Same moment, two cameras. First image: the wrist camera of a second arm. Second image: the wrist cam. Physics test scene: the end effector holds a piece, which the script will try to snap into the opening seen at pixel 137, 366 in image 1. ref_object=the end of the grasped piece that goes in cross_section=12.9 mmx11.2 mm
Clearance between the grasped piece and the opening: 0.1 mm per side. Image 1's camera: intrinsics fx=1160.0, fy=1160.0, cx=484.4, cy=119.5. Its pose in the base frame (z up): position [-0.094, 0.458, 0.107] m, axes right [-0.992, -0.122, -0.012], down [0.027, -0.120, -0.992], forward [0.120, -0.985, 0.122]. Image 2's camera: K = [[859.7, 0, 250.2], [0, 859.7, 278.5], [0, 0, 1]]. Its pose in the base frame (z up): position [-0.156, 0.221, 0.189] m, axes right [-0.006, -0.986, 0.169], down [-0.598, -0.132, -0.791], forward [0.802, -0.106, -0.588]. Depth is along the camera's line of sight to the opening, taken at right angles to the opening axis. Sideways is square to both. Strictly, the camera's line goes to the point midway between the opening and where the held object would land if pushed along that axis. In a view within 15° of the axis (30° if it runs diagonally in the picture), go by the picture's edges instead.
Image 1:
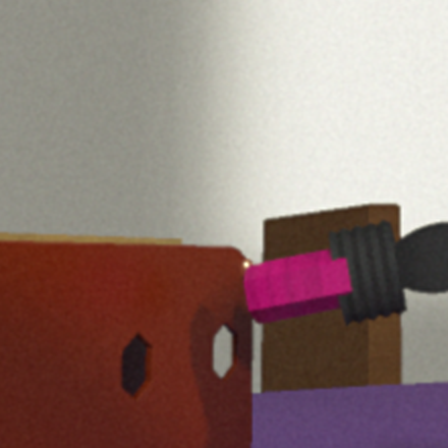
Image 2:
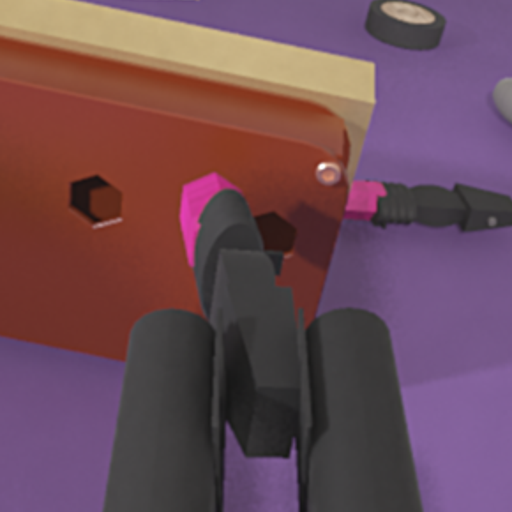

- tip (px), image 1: x=251, y=295
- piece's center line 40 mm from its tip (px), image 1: x=433, y=259
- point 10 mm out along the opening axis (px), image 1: x=184, y=367
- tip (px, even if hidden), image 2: x=210, y=202
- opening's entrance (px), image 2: x=95, y=201
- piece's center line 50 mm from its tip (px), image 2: x=248, y=332
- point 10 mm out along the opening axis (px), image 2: x=83, y=225
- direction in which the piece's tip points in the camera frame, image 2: [-0.15, -0.46, 0.88]
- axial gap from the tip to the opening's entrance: 12.1 mm
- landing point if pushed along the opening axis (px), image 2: x=219, y=173
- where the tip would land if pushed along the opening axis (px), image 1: x=200, y=295
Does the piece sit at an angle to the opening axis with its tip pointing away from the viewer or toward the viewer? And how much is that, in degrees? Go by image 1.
toward, 13°
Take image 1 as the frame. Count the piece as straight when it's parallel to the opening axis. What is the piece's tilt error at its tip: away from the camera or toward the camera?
The tip is off by 13° toward the camera.
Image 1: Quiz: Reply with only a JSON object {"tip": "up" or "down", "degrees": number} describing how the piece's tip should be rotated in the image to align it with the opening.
{"tip": "up", "degrees": 11}
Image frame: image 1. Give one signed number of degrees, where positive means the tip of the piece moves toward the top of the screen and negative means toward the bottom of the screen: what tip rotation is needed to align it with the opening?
11
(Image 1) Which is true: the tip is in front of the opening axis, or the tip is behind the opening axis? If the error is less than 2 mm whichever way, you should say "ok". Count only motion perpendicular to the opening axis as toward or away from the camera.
behind
